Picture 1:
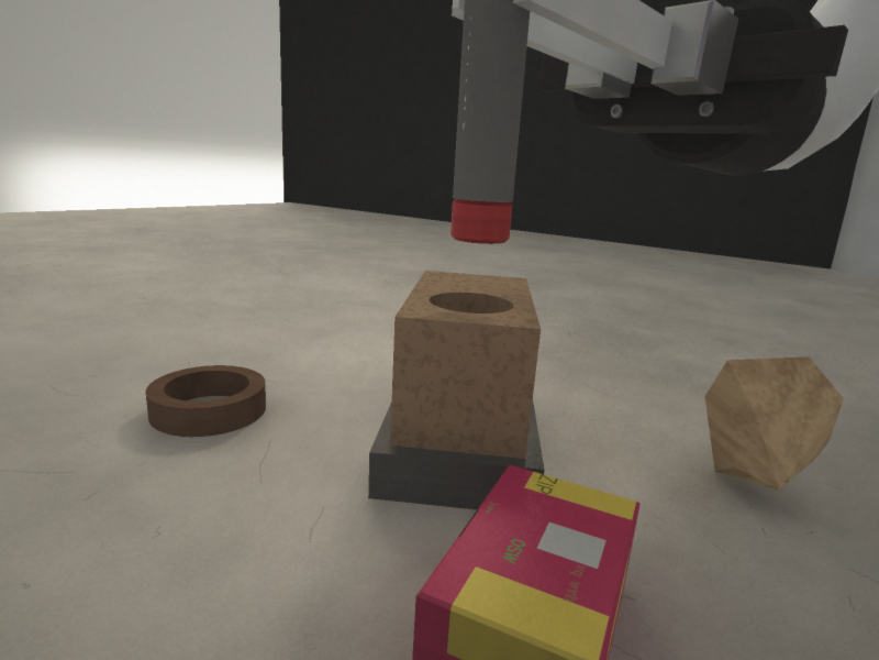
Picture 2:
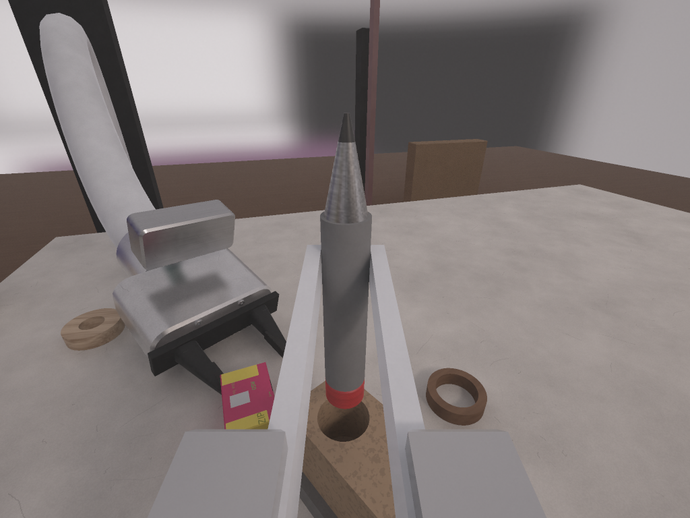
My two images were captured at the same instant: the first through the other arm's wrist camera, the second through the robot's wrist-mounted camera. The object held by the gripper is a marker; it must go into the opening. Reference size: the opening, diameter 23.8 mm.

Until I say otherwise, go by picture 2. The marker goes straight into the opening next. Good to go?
Yes. It's lined up and straight, so slide it straight in.
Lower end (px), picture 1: (479, 240)
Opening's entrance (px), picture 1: (471, 302)
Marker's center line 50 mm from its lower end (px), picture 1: (494, 38)
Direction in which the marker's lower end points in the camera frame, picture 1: [-0.06, 0.96, 0.29]
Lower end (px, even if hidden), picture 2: (344, 393)
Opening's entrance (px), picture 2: (343, 416)
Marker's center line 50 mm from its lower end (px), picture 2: (345, 295)
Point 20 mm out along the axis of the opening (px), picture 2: (343, 385)
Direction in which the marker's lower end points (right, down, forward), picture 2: [-0.01, 0.89, 0.46]
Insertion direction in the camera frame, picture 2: [0.00, 0.89, 0.46]
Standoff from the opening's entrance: 17.2 mm
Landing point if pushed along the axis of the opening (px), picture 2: (344, 420)
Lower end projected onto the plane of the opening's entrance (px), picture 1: (474, 300)
